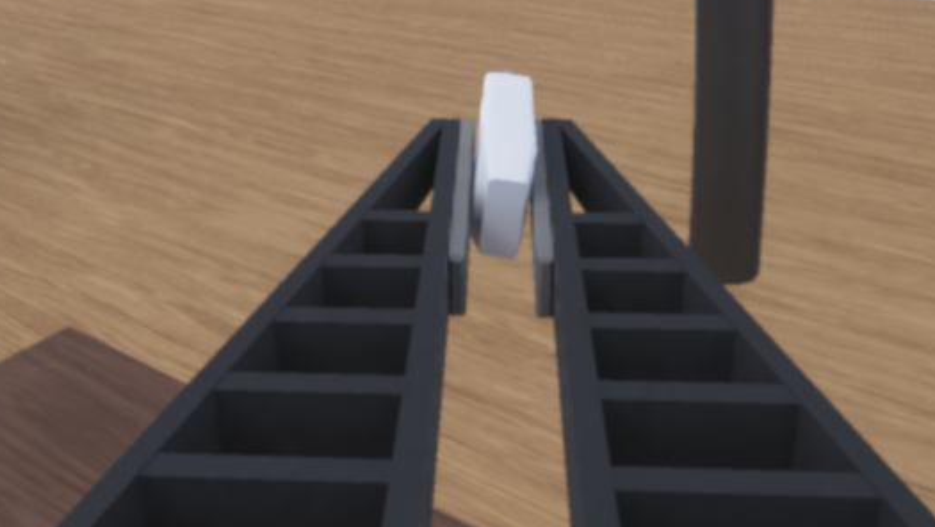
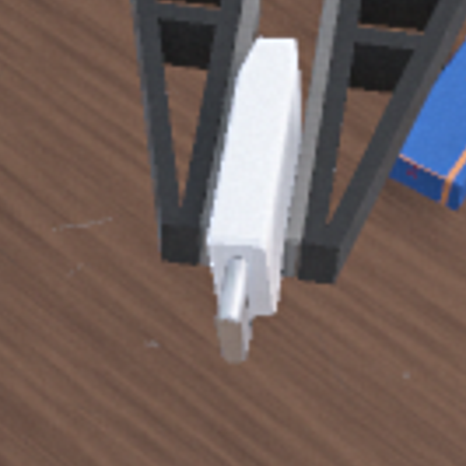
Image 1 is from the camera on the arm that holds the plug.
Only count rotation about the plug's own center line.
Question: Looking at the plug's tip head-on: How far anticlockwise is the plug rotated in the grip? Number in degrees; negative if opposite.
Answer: +8

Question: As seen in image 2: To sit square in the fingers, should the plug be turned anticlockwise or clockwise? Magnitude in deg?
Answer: clockwise, 8°

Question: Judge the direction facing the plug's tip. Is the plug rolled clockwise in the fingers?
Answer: no

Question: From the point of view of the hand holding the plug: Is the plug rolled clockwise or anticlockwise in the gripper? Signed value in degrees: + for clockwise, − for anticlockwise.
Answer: +8

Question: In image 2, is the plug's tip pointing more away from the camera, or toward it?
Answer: toward
